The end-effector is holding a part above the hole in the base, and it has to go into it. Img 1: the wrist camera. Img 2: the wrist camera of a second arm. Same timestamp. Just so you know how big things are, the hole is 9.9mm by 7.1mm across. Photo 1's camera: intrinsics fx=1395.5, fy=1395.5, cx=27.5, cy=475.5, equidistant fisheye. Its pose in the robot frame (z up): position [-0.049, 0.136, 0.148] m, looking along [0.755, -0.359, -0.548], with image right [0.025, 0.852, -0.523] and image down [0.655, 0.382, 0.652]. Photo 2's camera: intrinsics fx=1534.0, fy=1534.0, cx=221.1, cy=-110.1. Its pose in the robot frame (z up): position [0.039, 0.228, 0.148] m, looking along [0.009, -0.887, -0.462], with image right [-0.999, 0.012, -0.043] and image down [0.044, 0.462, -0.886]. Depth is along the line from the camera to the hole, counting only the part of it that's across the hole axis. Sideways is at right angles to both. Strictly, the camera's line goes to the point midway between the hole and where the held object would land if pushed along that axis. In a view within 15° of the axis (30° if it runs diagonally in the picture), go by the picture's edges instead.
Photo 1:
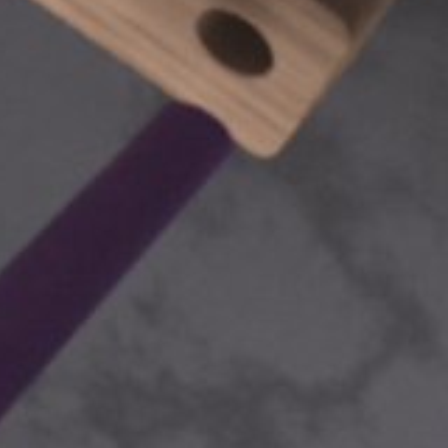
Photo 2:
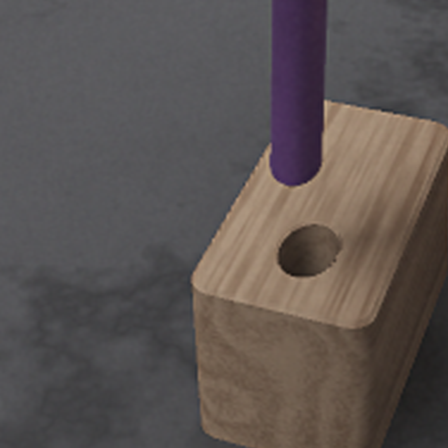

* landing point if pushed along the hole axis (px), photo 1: (258,62)
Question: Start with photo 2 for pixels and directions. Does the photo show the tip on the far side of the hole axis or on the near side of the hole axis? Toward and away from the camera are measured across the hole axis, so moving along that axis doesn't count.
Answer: near side
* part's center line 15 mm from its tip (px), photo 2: (298,56)
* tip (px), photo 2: (296,165)
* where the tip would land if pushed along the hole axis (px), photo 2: (298,267)
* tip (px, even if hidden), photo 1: (198,128)
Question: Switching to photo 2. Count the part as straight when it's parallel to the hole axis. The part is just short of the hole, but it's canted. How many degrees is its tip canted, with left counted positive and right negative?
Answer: +2°
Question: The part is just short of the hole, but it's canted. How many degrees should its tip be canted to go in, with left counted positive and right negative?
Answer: -2°
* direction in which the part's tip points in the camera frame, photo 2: [0.00, 0.88, 0.48]
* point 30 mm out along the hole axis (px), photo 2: (304,39)
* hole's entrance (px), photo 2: (308,248)
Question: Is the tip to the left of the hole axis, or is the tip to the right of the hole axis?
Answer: left
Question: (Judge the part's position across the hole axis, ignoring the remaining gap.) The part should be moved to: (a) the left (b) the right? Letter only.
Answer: b
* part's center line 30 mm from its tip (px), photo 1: (52,286)
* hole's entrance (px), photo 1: (233,43)
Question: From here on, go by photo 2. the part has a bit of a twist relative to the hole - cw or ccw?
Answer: ccw
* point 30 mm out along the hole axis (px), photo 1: (99,182)
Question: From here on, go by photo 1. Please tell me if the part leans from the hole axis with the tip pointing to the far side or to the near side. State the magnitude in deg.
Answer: far side, 2 degrees
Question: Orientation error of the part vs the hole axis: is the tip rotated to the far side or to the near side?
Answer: far side
